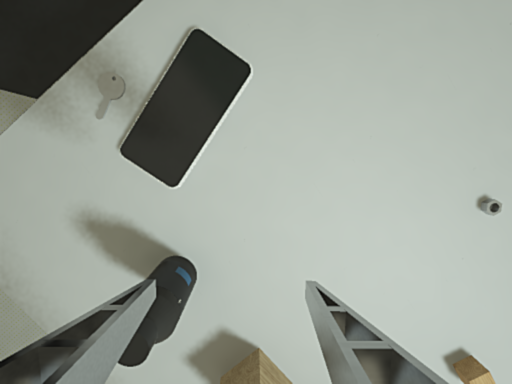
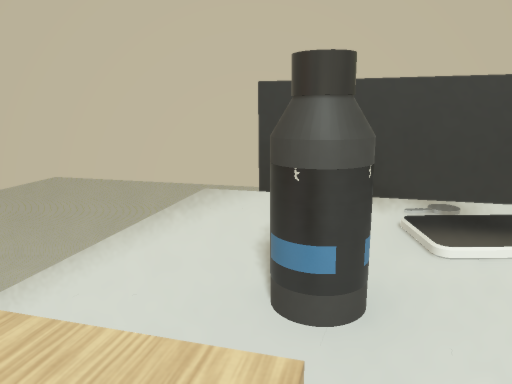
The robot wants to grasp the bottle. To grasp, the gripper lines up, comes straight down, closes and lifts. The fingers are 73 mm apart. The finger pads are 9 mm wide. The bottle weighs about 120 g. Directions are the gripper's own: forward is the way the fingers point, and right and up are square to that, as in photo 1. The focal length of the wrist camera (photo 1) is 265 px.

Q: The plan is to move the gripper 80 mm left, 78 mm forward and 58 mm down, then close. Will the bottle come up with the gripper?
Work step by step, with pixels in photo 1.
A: Open fingertips: (93, 307) and (185, 307)
Their height above the table: 89 mm
Way in: clear.
The fingers overlap it by 28 mm from their tips.
They meet a corner or a slope.
That's too steep for friction to hold.
Answer: No
